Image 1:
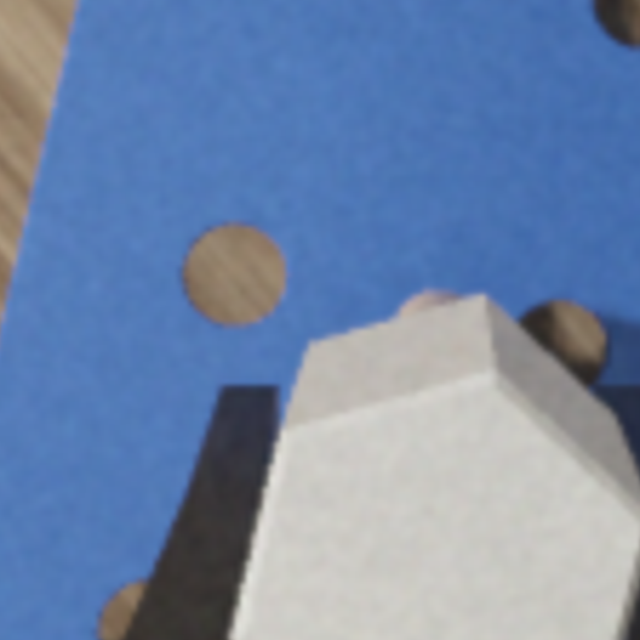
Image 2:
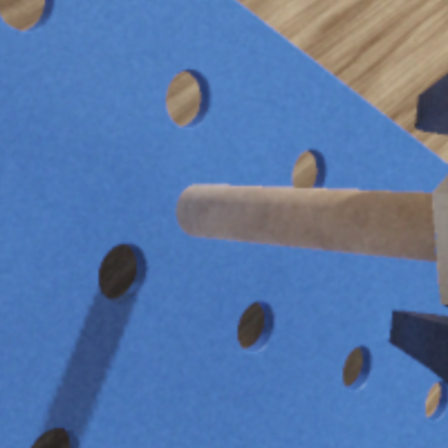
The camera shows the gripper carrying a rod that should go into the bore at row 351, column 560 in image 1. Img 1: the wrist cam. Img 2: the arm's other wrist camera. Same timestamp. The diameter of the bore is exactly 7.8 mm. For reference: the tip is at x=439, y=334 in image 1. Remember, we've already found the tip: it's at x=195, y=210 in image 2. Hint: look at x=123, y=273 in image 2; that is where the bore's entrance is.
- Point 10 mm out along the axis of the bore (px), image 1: x=578, y=355
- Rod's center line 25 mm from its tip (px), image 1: x=440, y=395
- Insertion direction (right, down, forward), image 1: [-0.08, -0.02, 1.00]
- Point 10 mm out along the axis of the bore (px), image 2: x=172, y=287
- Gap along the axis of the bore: 9.9 mm
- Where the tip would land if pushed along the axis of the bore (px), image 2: x=146, y=200
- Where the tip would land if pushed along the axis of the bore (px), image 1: x=428, y=331
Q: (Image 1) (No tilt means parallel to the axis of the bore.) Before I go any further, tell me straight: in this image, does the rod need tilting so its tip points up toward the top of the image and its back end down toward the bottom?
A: No
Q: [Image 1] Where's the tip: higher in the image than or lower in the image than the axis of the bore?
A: Higher
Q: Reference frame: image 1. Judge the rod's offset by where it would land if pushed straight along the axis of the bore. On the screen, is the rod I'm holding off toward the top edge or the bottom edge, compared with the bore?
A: top
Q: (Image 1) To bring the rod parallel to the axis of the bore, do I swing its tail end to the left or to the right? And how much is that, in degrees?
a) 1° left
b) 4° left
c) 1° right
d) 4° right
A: d
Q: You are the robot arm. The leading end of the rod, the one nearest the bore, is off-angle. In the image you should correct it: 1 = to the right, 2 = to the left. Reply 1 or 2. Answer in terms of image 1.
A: 2
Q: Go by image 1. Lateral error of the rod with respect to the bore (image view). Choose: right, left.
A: Left
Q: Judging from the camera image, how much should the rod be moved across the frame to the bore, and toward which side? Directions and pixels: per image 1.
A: 9.9 mm toward the right
